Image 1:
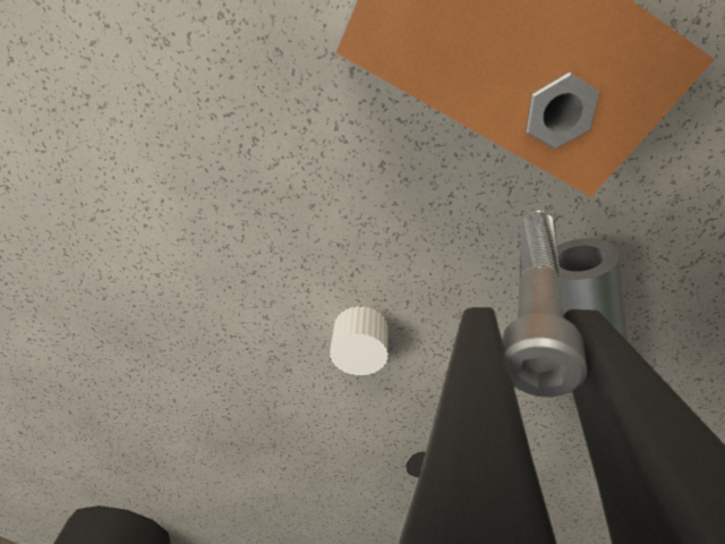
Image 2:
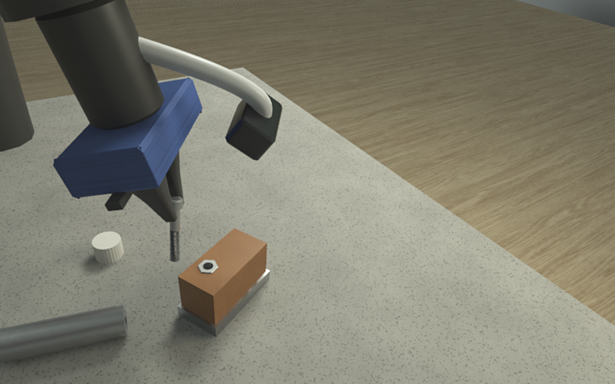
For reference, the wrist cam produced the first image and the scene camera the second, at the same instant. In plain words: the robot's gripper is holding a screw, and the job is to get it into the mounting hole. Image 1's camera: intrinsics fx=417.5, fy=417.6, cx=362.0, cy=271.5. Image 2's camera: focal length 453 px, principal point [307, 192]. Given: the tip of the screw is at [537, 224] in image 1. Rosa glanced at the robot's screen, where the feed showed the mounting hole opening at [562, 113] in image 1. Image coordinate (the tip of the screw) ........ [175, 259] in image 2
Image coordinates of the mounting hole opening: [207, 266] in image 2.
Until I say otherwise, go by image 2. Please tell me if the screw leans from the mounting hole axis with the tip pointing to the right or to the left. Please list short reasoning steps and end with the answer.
Tip at [175, 259]
50 mm back along its center line: [174, 201]
If it were straight, that would be at [168, 210]
The difference has a component of 6.1 px to the right
At about 1.4 px/mm, that's 6.1 / 1.4 = 4.4 mm
Its rear end leans asin(4.4 / 50) = 5° that way, so its tip points to the left
=> Left
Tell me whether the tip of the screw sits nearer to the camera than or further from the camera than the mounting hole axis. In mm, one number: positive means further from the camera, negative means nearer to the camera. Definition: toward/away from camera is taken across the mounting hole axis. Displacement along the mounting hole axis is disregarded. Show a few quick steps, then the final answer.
Image 2: tip at [175, 259], mounting hole at [207, 266]
Image 1: tip at [537, 224], mounting hole at [562, 113]
Let g be the gap along the axis, d the offset away from image 2's camera, and s the offset to the right in image 2
s ≈ -24.8 mm
In image 2 it looks 7.5 mm out along the axis: 0.71 g + 0.7 d + 0.03 s = 7.5
In image 1 it looks 13.0 mm out along the axis: 0.42 g - 0.6 d - 0.68 s = 13.0
Solving: g = 3.1 mm, d = 8.6 mm
=> 8.6
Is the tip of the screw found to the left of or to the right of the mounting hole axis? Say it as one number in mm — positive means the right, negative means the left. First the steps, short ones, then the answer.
Tip at [175, 259], mounting hole at [207, 266]
Gap along the axis ≈ 3.1 mm
Pushed straight in, it lands at [175, 262]
Its miss has a component of 32.1 px to the left
Scale that way ≈ 1.29 px/mm
Offset = 32.1 / 1.29 = 24.9 mm
=> -24.9
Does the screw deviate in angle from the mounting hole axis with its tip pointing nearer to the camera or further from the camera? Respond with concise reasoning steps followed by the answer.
If it were straight, the screw would be seen about 47° from end-on
It's seen about 61° from end-on
Its rear end leans 61 - 47 = 14° further from the camera, so its tip points nearer to the camera
=> Nearer
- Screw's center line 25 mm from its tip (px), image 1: [539, 277]
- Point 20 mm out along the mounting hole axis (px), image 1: [599, 139]
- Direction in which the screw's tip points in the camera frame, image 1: [0.32, -0.53, 0.79]
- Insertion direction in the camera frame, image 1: [0.05, -0.56, 0.83]
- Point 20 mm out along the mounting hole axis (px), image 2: [206, 247]
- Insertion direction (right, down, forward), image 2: [-0.08, 0.81, 0.58]
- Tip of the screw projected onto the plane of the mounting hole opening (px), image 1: [534, 218]
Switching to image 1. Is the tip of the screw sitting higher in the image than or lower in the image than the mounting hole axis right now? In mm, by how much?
26.3 mm lower
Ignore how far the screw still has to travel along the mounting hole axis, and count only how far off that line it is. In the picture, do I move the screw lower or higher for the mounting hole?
Move it higher in the picture.
